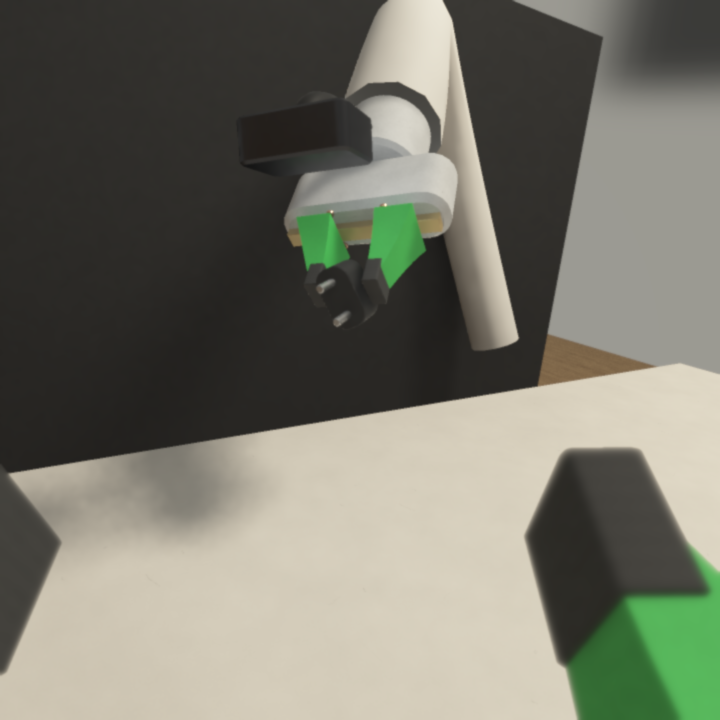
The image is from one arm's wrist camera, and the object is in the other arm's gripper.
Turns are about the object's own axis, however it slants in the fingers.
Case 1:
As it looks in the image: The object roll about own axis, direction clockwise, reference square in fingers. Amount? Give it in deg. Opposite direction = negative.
-20
